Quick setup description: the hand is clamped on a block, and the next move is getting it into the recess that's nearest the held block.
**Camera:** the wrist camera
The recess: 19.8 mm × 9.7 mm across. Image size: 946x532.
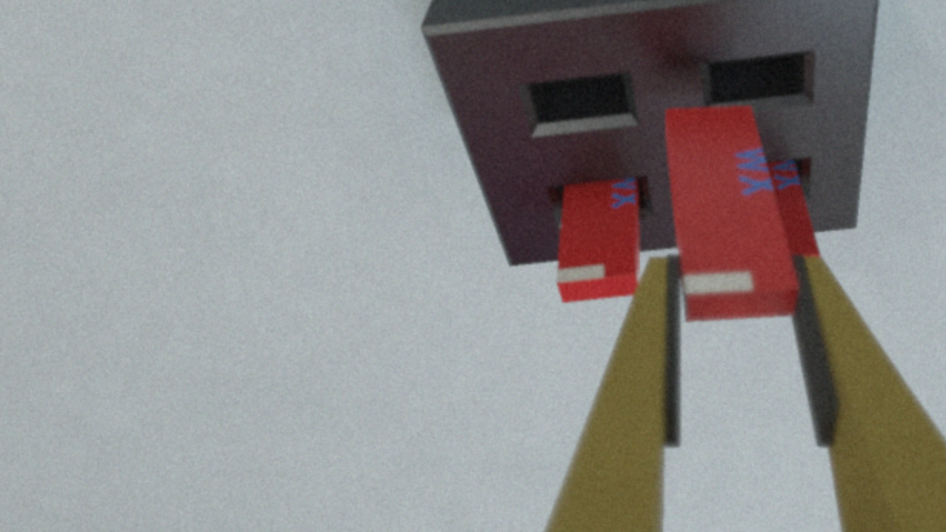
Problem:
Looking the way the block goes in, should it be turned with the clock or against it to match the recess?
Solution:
Against it
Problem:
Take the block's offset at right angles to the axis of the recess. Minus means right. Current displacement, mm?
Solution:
11 mm
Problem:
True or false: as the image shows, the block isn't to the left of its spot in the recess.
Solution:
False
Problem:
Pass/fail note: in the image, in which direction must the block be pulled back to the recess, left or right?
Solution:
Right
